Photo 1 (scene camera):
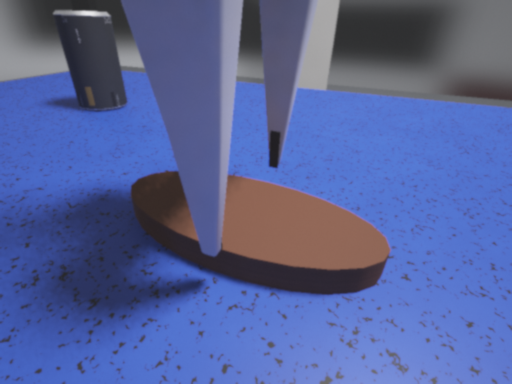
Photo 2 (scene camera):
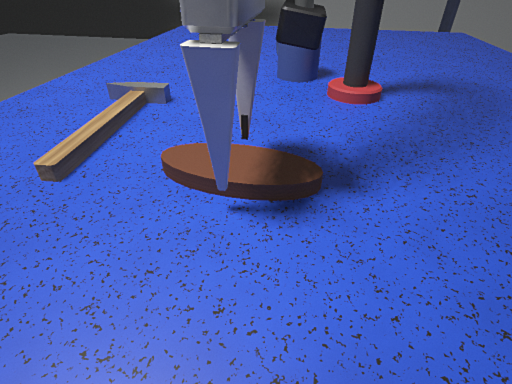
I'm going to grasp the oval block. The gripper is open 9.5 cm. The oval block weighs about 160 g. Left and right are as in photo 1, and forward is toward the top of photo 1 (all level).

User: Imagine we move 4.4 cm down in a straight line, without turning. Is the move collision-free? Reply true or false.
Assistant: false
